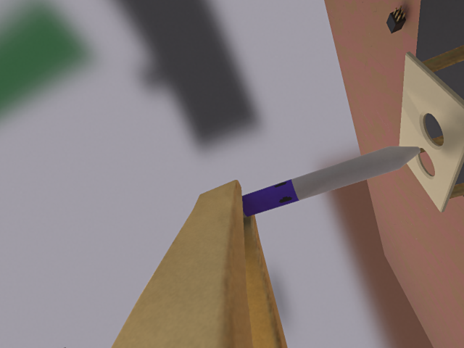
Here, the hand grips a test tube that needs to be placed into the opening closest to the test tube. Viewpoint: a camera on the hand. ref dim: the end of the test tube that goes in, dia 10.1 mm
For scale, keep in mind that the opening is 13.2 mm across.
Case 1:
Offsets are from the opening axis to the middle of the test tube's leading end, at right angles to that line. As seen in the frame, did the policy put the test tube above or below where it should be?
Below
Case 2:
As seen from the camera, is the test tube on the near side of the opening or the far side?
far
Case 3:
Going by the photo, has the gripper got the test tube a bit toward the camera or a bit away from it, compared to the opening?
A bit away from the camera, 4.0 mm.
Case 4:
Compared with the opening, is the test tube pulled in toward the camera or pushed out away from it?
Pushed out
